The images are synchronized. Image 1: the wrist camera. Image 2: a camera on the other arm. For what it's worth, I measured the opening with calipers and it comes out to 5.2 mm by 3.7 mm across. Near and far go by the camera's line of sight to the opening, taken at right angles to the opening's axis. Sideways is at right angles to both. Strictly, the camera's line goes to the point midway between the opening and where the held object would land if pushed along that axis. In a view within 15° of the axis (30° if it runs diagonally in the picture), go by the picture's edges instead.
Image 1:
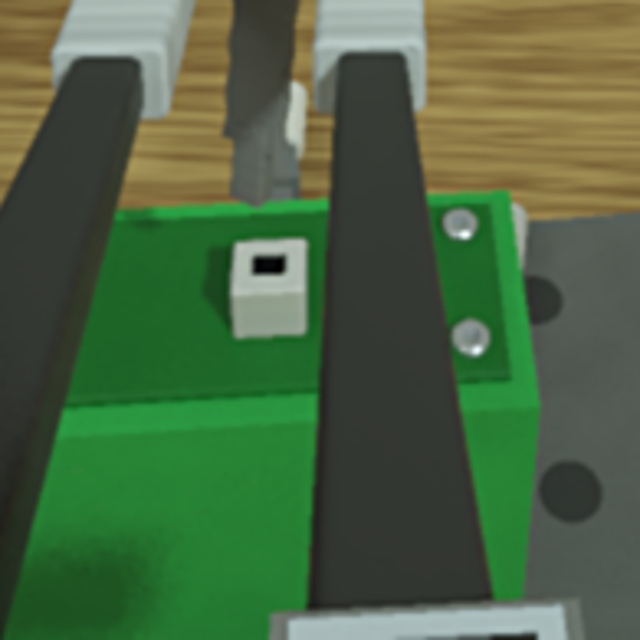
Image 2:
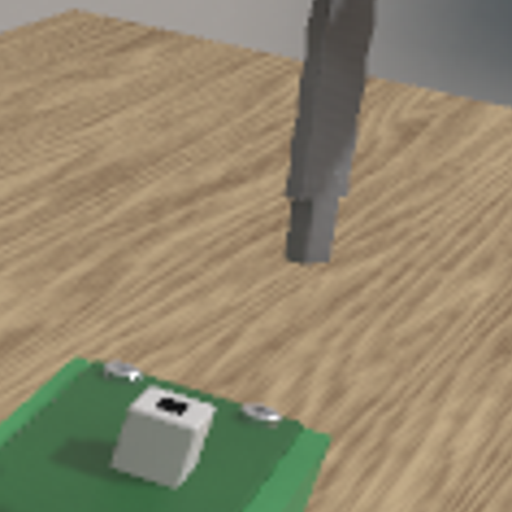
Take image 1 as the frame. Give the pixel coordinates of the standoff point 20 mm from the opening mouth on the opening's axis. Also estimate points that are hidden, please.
(264, 165)

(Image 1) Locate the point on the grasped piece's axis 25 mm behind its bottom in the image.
(263, 29)

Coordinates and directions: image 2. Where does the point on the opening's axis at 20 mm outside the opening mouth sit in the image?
(217, 273)

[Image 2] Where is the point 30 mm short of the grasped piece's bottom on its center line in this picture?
(340, 25)

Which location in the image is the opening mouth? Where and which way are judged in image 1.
(269, 264)

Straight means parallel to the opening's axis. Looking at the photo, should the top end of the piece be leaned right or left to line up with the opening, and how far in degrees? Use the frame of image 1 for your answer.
Left, 6.0°

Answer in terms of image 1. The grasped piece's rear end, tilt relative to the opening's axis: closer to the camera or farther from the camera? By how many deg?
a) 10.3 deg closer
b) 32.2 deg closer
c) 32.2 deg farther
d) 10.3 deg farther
d

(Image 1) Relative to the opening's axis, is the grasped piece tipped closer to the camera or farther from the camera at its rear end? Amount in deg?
Farther, 10.3 deg

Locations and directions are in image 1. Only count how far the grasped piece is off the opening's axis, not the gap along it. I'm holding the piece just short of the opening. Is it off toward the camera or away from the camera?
It's off toward the camera.

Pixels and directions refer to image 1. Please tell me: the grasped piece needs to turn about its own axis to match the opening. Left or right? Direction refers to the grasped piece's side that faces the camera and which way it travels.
Right

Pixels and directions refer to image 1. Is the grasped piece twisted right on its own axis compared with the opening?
No

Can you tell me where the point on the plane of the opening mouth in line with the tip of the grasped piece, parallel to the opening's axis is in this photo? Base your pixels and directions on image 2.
(245, 432)

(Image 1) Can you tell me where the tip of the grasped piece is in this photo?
(250, 196)

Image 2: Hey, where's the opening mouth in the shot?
(172, 406)

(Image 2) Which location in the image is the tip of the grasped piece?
(306, 261)

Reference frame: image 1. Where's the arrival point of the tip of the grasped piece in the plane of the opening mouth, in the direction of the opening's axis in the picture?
(256, 324)

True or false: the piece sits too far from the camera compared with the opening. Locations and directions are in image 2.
False

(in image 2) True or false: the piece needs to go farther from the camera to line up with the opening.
True
